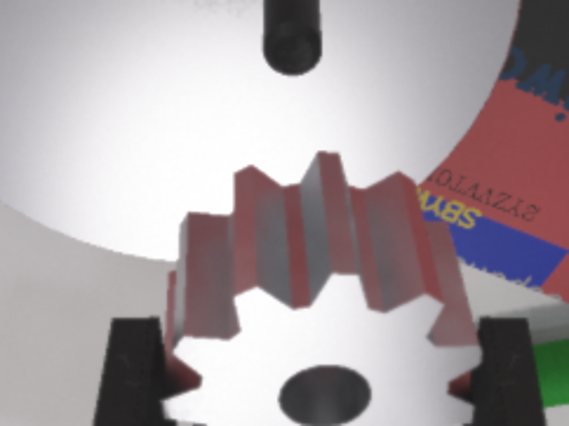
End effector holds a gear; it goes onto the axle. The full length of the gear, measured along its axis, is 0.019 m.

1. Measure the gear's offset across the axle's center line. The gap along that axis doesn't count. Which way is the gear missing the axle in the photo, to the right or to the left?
It's missing it to the right.
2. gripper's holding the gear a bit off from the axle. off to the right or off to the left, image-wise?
to the right
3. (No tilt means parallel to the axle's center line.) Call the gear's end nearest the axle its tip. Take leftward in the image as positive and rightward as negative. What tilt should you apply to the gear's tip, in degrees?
-2°
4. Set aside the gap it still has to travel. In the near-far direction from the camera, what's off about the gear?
It's too far from the camera.
